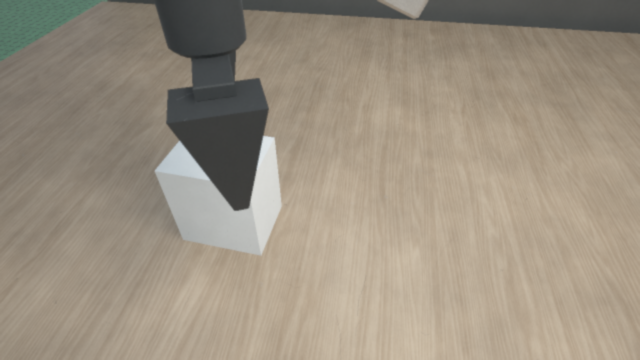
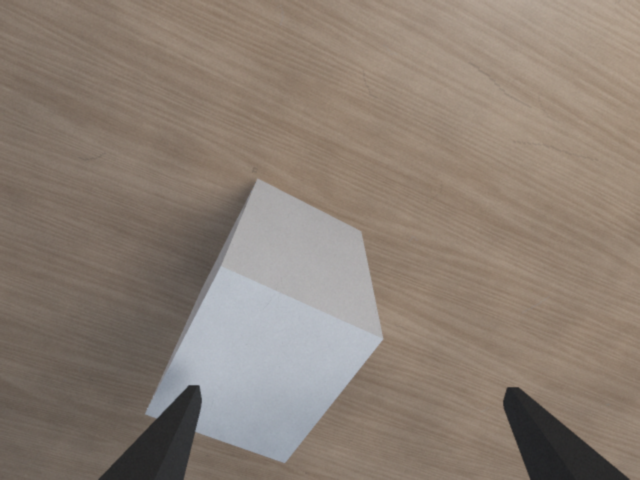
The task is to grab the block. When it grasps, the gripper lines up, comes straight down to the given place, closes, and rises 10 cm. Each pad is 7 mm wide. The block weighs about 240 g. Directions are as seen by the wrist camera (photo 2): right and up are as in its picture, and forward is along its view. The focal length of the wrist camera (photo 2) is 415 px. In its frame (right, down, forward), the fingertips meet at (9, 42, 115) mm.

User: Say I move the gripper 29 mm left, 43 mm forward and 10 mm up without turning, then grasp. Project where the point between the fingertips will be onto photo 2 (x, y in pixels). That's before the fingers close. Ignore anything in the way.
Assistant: (268, 326)

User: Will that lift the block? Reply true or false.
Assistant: true
